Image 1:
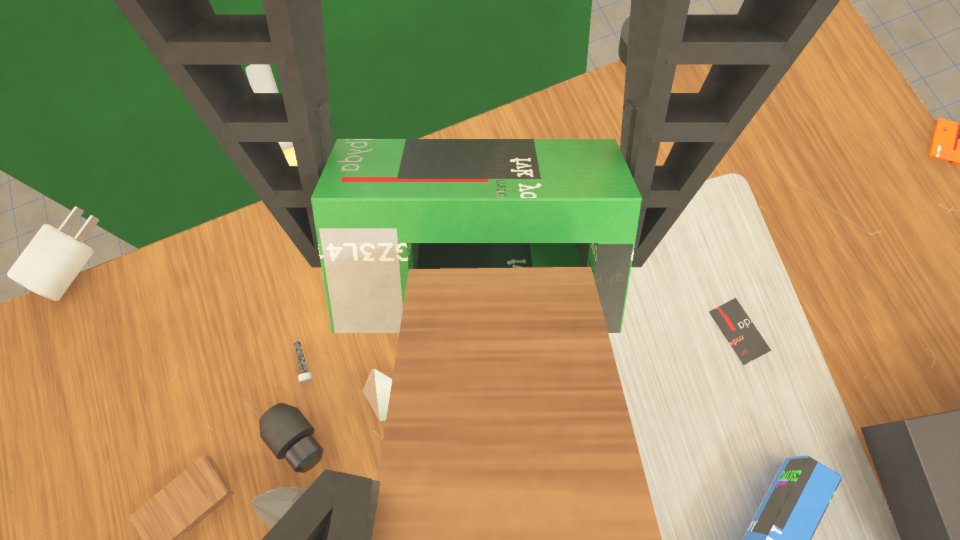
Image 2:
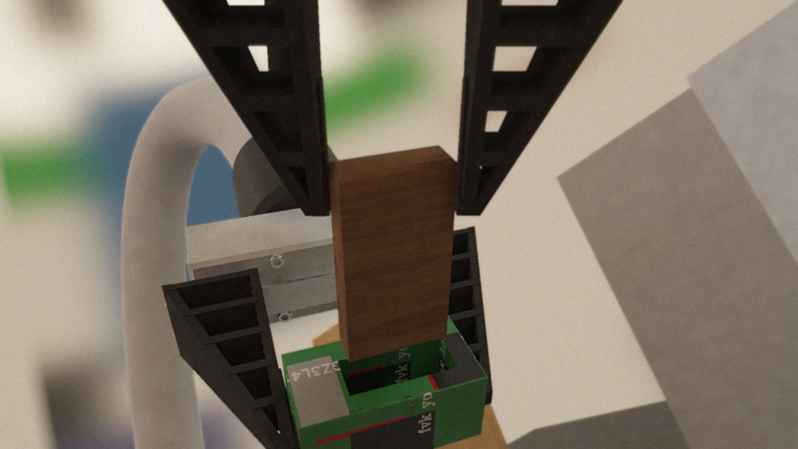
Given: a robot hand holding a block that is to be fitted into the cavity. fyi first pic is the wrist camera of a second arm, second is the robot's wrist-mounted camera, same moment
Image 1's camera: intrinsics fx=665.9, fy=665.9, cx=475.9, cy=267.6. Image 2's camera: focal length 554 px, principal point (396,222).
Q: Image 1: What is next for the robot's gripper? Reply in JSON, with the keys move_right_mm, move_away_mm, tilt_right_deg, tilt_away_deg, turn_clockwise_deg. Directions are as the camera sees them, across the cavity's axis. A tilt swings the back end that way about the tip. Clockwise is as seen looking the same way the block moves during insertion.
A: {"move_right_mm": 0.4, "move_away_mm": 2.0, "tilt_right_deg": 0, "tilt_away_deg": 0, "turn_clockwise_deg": 1}

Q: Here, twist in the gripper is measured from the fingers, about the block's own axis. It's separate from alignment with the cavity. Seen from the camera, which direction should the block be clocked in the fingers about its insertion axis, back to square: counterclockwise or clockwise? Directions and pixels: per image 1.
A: clockwise

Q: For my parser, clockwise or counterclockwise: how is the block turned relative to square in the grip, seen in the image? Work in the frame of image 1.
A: counterclockwise
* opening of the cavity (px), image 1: (501,276)
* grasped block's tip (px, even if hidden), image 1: (499,289)
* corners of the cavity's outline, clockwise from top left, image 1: (406,243), (598,243), (590,307), (410,307)
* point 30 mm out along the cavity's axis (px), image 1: (510,429)
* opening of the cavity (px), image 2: (397,363)
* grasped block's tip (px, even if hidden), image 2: (393,340)
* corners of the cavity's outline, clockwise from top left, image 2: (337,361), (440,335), (458,366), (349,396)
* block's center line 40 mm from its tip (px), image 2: (393,194)
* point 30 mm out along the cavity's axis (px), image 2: (398,264)
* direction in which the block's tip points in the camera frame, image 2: [0.00, 0.85, 0.53]
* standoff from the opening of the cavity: 6 mm
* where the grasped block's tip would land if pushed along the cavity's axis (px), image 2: (393,358)
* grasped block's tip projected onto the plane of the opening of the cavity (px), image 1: (498,265)

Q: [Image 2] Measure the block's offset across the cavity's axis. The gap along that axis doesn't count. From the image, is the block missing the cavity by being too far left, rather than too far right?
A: Yes

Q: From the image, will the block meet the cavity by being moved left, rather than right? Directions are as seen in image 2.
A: No
